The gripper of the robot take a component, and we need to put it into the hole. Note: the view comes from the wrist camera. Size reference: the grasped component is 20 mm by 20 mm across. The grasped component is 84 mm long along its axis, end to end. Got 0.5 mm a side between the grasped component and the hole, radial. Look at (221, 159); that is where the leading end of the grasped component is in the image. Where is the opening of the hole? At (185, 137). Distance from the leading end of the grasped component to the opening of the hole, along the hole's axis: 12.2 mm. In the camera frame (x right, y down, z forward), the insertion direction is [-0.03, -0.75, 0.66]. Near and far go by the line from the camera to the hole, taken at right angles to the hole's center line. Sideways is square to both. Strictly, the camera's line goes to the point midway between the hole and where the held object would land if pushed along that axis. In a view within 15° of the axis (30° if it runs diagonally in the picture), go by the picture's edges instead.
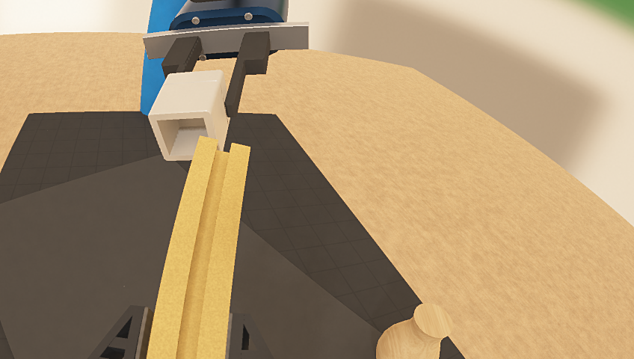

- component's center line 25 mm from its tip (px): (210, 209)
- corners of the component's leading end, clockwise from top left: (199, 135), (250, 146), (241, 180), (194, 170)
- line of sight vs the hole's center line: 45°
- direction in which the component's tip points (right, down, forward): [-0.02, -0.74, 0.67]
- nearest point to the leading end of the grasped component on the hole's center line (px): (178, 158)
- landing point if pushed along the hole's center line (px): (225, 138)
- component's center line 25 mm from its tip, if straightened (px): (211, 209)
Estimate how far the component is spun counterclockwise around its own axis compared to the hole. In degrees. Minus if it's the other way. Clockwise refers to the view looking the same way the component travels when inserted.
-19
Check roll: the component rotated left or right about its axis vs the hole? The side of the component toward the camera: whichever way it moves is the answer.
right
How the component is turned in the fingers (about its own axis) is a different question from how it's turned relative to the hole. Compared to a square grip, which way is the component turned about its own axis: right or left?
right
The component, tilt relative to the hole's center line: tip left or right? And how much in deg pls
1° right
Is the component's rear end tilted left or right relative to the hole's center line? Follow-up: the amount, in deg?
1° left
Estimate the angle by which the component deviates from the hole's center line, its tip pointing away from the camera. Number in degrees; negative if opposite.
0
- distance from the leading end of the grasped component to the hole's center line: 17.9 mm
